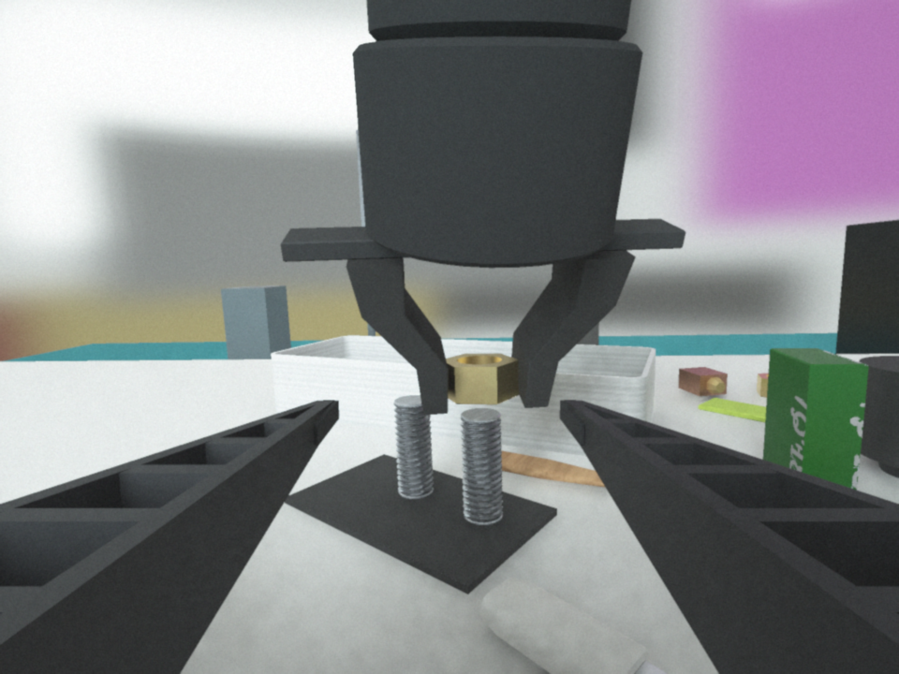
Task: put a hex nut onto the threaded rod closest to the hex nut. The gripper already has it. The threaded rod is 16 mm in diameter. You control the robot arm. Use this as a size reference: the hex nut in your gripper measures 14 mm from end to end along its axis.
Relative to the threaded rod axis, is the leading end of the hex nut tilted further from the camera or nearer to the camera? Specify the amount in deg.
0.0°
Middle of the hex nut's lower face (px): [480, 395]
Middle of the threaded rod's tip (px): [480, 413]
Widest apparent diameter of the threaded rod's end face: 38 px
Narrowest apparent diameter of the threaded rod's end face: 12 px
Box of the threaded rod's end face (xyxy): [461, 408, 499, 419]
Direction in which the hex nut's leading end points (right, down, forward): [0.03, 0.99, 0.15]
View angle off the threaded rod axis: 72.5°
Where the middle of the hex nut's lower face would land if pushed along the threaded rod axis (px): [480, 413]
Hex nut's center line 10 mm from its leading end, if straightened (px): [479, 369]
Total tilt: 0.1°
